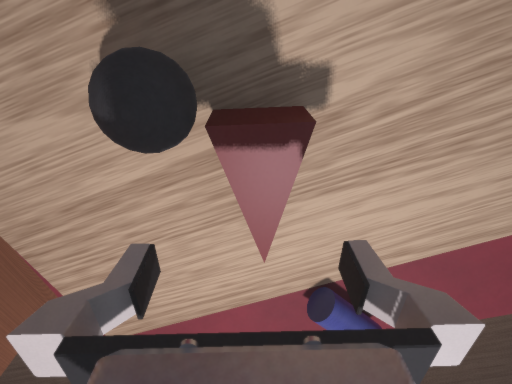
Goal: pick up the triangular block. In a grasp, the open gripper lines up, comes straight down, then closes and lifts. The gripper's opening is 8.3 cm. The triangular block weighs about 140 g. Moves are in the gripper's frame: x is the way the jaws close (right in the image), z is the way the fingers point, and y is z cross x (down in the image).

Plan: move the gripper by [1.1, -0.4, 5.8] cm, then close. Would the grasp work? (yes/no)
no

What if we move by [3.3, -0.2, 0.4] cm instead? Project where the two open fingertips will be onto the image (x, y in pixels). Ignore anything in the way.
[230, 246] and [407, 243]

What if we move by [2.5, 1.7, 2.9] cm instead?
[221, 244] and [363, 241]

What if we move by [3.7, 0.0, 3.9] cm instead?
[242, 209] and [383, 207]

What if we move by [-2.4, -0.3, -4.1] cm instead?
[42, 343] and [306, 337]

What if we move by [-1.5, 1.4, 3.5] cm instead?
[154, 233] and [294, 231]

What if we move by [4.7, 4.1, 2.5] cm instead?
[259, 277] and [393, 275]

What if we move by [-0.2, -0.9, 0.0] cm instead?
[149, 242] and [338, 240]

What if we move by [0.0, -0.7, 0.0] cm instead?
[155, 245] and [342, 242]
